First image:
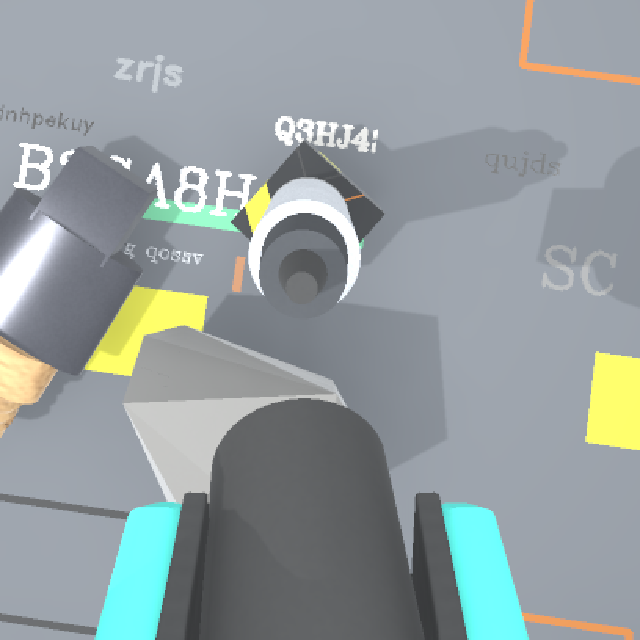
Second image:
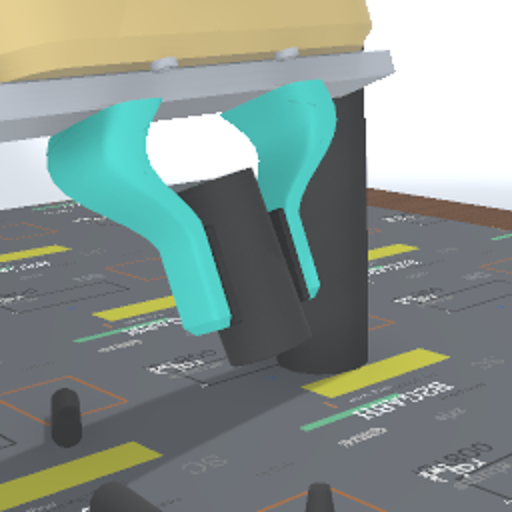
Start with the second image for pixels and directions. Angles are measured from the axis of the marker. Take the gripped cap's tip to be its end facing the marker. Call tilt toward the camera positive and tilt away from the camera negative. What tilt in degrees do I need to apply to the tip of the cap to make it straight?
-10°

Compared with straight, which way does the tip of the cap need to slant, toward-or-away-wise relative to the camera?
Away from the camera

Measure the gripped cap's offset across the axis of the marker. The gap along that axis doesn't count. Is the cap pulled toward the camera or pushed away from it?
pushed

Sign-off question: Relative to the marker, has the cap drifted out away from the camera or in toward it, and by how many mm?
Out away from the camera, 7.6 mm

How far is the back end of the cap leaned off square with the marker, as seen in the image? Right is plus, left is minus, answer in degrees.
-19°

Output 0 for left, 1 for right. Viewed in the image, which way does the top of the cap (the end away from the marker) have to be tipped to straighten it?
1

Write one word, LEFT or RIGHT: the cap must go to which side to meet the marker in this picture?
RIGHT
